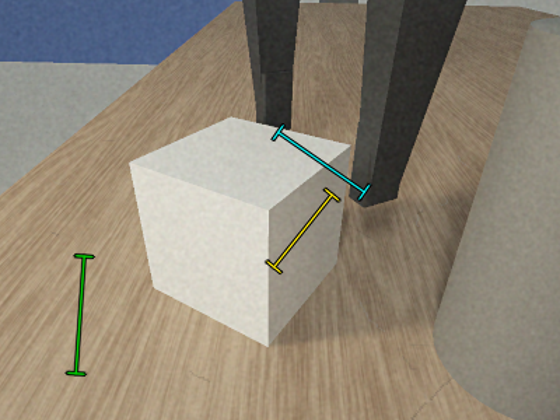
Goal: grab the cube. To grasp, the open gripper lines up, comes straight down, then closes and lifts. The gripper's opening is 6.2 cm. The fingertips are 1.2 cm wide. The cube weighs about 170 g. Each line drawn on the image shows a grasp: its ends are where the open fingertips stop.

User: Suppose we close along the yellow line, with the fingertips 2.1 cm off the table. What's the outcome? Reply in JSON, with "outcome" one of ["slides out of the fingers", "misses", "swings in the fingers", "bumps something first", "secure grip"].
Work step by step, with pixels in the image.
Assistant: Open fingertips: (273, 267) and (331, 194)
Way in: a finger hits the cube at (254, 177).
Answer: {"outcome": "bumps something first"}
